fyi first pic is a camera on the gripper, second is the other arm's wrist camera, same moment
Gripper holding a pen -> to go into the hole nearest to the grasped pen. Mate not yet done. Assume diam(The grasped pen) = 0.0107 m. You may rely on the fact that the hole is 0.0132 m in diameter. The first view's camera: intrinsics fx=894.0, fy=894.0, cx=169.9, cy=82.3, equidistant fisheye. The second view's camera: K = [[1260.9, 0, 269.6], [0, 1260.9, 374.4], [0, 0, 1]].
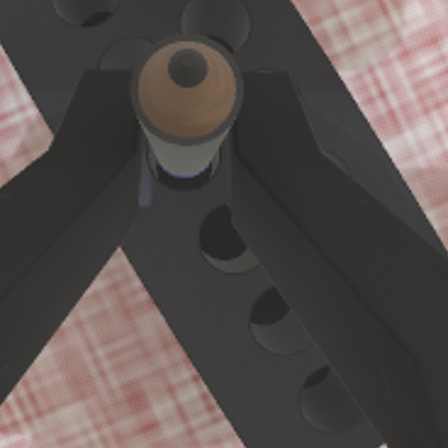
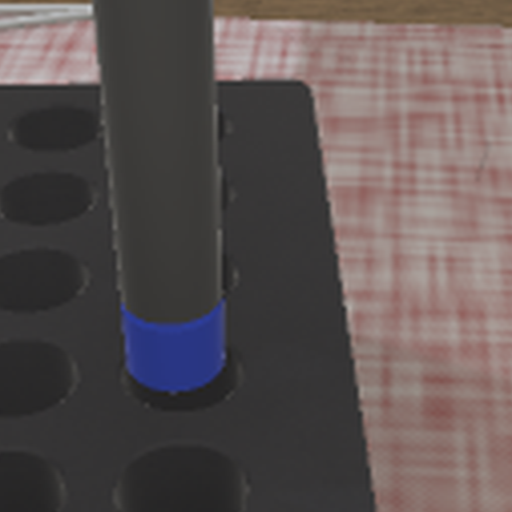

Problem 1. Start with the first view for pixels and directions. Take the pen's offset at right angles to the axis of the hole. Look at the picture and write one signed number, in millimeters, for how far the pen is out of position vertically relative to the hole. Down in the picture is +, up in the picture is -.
-1 mm
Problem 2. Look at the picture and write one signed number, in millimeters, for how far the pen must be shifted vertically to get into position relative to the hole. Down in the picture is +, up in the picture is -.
+1 mm
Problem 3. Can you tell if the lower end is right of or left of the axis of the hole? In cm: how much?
0.0 cm
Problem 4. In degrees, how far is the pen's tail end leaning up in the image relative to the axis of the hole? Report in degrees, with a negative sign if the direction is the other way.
0
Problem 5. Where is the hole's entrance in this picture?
x=184, y=154
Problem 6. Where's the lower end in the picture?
x=184, y=149
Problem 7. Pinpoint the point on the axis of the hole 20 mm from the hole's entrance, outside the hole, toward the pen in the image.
x=183, y=146
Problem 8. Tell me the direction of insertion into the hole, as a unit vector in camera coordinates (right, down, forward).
[0.02, 0.15, 0.99]
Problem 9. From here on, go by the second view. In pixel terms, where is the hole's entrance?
x=182, y=369
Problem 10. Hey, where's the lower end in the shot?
x=176, y=366
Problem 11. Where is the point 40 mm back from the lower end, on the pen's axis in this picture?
x=154, y=22
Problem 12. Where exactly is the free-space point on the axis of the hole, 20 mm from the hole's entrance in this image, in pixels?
x=172, y=217
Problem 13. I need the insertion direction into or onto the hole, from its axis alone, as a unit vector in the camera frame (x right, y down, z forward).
[0.00, 0.76, 0.65]
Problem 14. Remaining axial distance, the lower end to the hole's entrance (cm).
0.1 cm
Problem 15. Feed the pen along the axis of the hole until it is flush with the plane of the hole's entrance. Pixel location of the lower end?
x=176, y=373
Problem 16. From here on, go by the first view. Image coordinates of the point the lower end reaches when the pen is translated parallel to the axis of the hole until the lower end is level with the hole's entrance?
x=184, y=149
